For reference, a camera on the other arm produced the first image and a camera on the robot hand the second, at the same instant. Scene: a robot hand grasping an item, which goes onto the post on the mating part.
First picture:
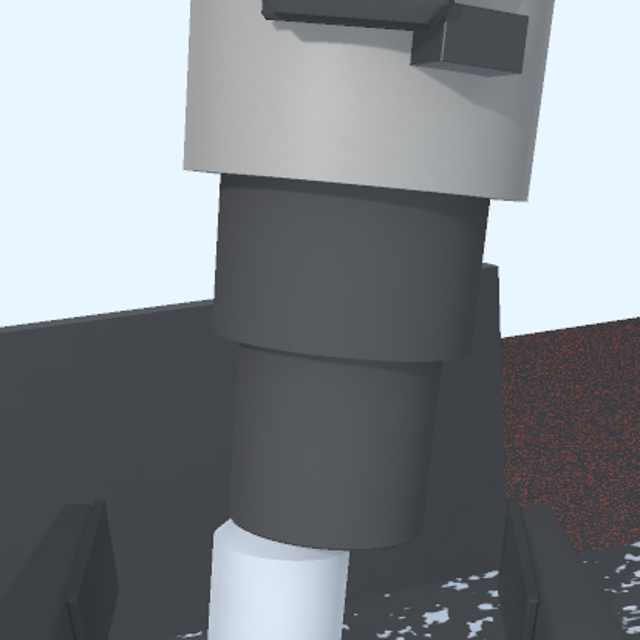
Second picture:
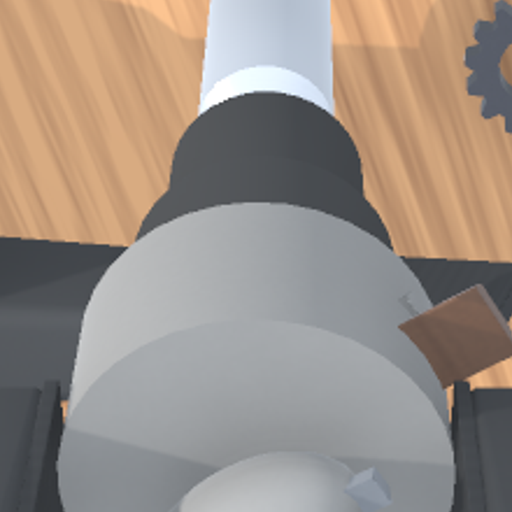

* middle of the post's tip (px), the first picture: (283, 522)
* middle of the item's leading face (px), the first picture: (325, 521)
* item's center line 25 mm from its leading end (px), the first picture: (345, 303)
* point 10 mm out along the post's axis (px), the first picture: (290, 439)
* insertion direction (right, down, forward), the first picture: [-0.09, 0.95, 0.31]
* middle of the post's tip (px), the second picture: (265, 137)
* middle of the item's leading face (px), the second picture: (266, 178)
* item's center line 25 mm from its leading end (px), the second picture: (263, 294)
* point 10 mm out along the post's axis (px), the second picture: (264, 180)
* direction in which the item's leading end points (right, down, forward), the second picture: [0.00, -0.63, 0.78]
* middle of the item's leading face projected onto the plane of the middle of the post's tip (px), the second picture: (267, 175)
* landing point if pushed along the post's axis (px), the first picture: (325, 527)
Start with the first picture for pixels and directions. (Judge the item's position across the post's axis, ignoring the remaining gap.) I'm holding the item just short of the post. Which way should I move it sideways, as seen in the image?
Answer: Left.
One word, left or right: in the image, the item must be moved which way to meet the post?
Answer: left
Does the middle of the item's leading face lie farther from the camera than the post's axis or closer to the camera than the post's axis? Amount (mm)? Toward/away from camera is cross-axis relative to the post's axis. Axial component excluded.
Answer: 1 mm closer
